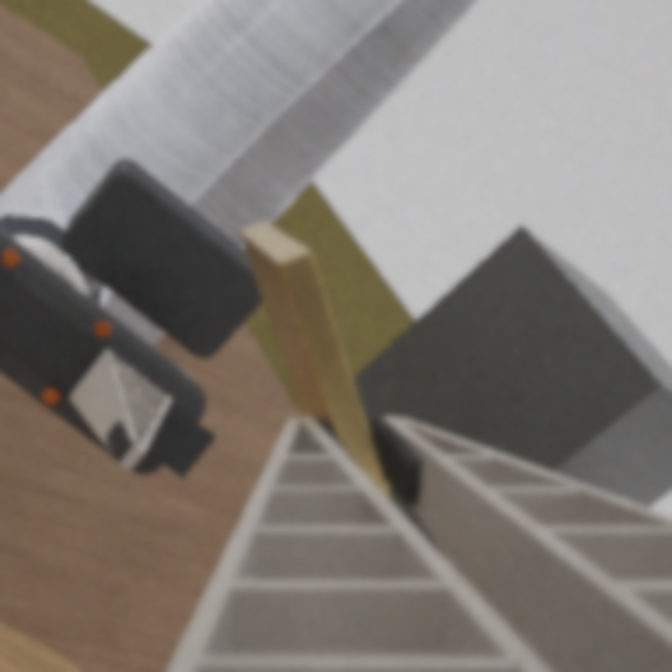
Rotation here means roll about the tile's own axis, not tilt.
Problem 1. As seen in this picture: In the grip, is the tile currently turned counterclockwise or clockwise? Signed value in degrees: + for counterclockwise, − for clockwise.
20
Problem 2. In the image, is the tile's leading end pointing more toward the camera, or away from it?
Away
